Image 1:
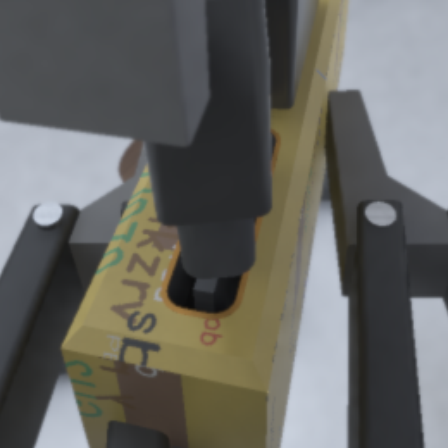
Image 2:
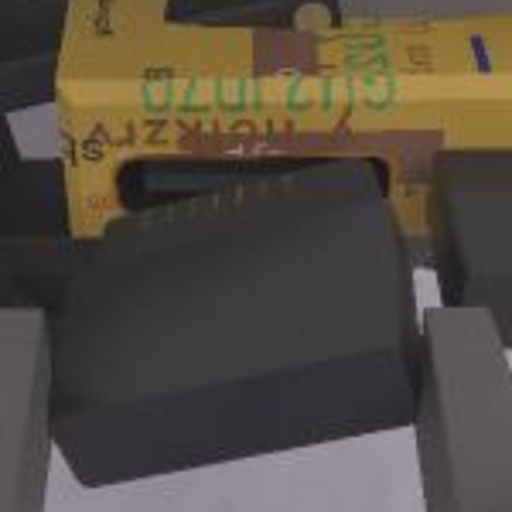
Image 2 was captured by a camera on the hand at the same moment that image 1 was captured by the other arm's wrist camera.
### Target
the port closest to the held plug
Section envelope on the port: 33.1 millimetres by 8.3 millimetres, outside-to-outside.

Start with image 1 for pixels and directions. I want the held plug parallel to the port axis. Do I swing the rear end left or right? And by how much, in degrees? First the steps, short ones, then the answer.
Leading end at (209, 169)
10 mm back along its center line: (203, 106)
If it were straight, that would be at (206, 104)
The difference has a component of 3.2 px left
At about 8.72 px/mm, that's 3.2 / 8.72 = 0.4 mm
Its rear end leans asin(0.4 / 10) = 2° that way, so its leading end points right
Answer: right, 2 degrees
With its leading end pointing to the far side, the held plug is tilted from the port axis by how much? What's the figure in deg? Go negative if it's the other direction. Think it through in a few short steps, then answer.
If it were straight, the held plug would be seen about 47° from end-on
It's seen about 46° from end-on
Its rear end leans 47 - 46 = 1° to the near side, so its leading end points to the far side
Answer: +1
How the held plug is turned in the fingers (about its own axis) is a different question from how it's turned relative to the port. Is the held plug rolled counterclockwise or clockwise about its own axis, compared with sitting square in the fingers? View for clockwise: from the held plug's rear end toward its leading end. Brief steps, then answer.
Across its leading end, its midline runs from (177, 172) to (241, 165)
Square in the fingers, that would run from (178, 165) to (241, 172)
So it's rolled about 18° counterclockwise
Answer: counterclockwise
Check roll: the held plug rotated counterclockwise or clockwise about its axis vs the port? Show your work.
Across its leading end, its midline runs from (177, 172) to (241, 165)
Matched to the port, that would run from (178, 165) to (241, 172)
So it's rolled about 18° counterclockwise
Answer: counterclockwise
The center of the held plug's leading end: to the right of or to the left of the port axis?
left
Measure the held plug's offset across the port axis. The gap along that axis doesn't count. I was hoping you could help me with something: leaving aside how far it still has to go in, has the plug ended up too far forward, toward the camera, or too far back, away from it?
forward
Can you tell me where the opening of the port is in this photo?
(227, 206)
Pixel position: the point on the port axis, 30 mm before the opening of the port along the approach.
(222, 6)
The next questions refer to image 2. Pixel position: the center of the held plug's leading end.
(239, 214)
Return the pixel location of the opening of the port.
(252, 185)
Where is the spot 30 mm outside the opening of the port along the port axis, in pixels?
(256, 356)
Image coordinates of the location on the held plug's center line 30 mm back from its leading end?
(231, 391)
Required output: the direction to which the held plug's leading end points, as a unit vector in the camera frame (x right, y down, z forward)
[0.09, -0.64, 0.76]
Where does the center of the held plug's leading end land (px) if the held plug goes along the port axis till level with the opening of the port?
(238, 174)
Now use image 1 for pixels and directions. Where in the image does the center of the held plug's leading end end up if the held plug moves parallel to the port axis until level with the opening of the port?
(211, 213)
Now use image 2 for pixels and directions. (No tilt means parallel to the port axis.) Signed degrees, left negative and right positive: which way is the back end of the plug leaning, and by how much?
-2°
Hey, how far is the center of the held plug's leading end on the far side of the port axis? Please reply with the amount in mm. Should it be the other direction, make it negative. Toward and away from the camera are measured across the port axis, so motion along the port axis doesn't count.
-1.8
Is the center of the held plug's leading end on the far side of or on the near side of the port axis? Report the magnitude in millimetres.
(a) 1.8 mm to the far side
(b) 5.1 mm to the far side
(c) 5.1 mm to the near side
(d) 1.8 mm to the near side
d
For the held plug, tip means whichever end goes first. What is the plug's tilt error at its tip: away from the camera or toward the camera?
The tip is off by 2° away from the camera.
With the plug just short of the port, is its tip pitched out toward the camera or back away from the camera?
Back away from the camera
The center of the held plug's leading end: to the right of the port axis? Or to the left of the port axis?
left
